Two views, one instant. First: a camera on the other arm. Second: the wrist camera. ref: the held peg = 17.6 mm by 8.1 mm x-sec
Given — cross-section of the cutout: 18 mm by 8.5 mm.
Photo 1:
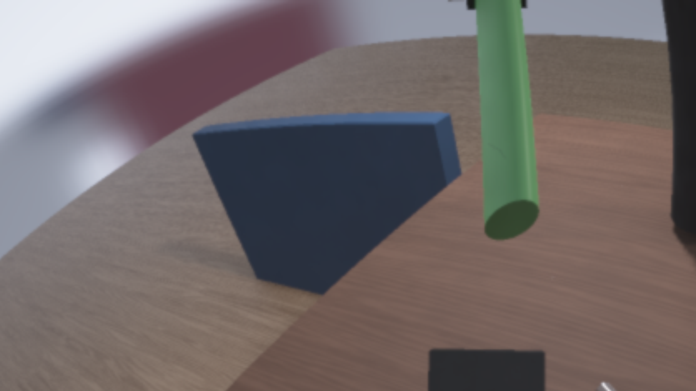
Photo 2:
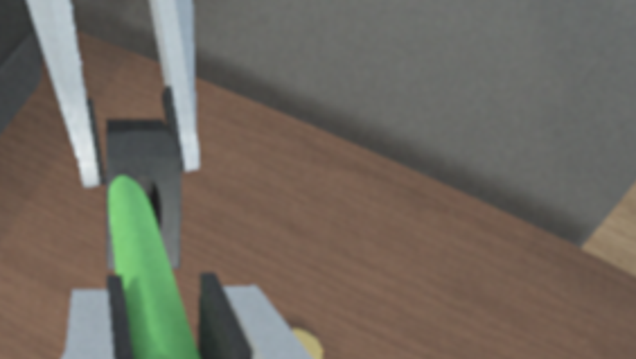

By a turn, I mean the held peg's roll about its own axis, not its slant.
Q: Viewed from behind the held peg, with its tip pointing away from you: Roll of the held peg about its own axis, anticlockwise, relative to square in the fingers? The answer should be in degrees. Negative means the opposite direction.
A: +17
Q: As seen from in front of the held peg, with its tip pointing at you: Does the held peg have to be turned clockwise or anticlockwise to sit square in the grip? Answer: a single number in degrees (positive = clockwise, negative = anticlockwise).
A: -17
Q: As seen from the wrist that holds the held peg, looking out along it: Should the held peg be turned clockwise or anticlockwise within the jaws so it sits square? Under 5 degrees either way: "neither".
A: clockwise
